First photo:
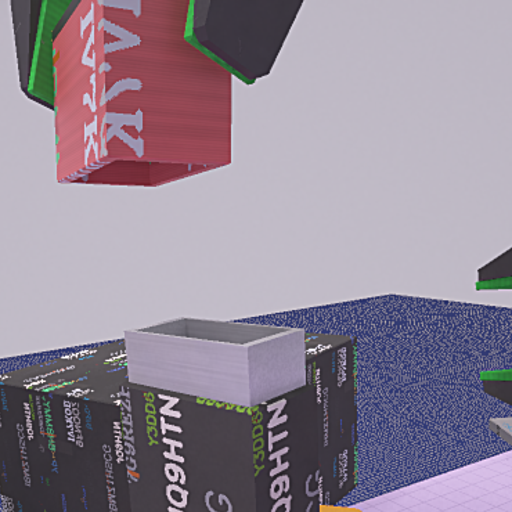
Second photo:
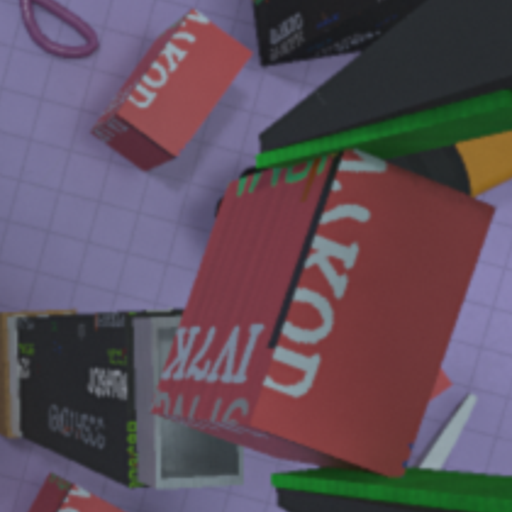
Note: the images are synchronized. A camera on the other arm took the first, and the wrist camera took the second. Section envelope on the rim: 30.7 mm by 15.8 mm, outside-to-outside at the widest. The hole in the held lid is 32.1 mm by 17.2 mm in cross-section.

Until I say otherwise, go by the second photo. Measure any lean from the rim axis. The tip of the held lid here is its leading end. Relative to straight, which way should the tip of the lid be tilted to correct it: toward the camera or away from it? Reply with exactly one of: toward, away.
away

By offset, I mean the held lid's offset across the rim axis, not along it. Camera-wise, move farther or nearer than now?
Farther

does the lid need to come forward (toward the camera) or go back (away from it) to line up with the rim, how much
back, 4 mm

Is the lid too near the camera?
Yes

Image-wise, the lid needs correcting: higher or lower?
Lower

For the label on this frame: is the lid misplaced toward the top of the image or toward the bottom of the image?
Top

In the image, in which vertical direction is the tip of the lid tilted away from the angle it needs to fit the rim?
Down

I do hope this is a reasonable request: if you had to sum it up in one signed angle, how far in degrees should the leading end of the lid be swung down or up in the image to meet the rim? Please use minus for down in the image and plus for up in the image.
+2°

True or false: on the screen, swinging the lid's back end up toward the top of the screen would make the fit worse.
True

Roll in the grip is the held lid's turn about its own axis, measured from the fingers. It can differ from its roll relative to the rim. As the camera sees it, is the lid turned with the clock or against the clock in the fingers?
with

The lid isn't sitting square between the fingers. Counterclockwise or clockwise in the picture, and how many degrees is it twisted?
Clockwise, 23°

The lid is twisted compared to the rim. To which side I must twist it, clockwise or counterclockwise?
Counterclockwise
